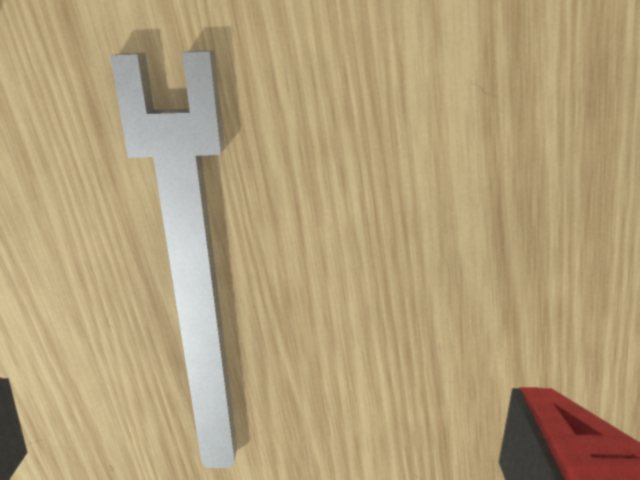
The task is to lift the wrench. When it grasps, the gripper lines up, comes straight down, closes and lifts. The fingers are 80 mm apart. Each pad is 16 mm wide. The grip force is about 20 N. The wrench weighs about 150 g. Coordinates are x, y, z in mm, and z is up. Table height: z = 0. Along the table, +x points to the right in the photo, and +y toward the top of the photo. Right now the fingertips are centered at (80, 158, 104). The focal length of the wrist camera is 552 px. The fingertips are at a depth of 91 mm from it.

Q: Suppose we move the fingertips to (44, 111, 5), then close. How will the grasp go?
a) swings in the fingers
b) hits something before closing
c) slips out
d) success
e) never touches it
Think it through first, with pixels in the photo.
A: Open fingertips: (88, 331) and (307, 335)
Their height above the table: 5 mm
Way in: clear.
The fingers overlap it by 3 mm from their tips.
Width at the pads: 13 mm
Once gripped, the pads press on it head-on.
Weight: about 150 g
Center of mass: (193, 270), 25 mm horizontally from the middle of where it's gripped
The pads can hold that.
Answer: d
